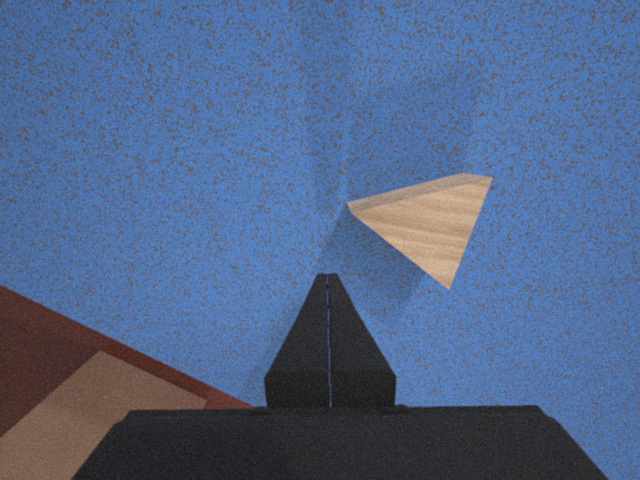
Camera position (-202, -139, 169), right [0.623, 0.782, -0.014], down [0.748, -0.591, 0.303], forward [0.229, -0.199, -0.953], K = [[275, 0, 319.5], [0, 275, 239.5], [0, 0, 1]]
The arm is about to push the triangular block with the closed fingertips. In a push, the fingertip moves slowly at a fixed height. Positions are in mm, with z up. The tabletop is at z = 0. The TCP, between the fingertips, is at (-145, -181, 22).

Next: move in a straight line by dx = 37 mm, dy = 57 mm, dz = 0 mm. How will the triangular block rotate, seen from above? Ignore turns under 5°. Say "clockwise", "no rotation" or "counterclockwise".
counterclockwise
